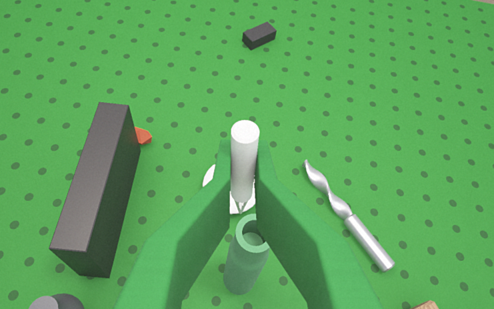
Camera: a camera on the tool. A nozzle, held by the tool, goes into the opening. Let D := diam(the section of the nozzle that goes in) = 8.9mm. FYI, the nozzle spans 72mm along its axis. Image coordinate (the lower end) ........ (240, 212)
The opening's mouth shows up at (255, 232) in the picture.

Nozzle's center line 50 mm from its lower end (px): (243, 160)
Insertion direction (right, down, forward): [-0.09, 0.55, 0.83]
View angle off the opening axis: 19.2 degrees
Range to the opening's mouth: 21.1 cm
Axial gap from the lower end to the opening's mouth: 10.0 mm
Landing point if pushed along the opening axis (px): (238, 219)
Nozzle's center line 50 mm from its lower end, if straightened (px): (250, 166)
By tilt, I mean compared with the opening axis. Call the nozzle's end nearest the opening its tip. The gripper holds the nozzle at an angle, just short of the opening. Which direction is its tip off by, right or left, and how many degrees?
Right, 4.0 degrees
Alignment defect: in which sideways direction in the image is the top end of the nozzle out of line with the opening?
Left
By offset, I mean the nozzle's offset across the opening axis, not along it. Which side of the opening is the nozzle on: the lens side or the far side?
the far side
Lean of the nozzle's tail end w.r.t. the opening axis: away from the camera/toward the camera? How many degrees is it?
Away, 1.9 degrees
